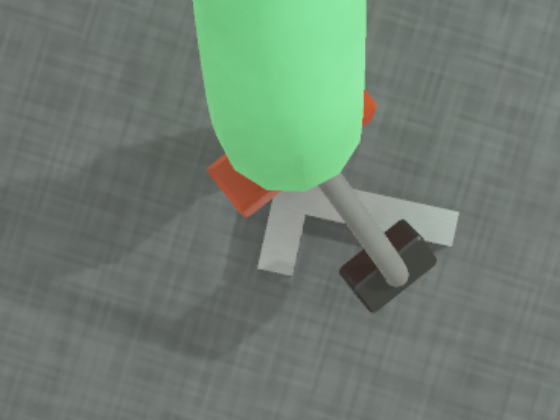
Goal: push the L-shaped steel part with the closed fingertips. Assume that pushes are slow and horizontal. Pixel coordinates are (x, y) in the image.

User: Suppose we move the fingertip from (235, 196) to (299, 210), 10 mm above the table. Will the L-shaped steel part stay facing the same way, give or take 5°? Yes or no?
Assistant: Yes
